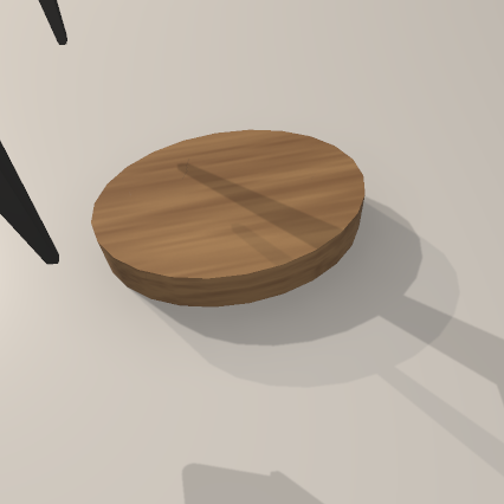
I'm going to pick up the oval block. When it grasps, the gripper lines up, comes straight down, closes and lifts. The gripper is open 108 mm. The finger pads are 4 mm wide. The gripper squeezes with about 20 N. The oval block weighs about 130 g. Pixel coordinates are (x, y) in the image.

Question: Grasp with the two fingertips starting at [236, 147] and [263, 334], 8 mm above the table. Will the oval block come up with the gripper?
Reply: Yes.
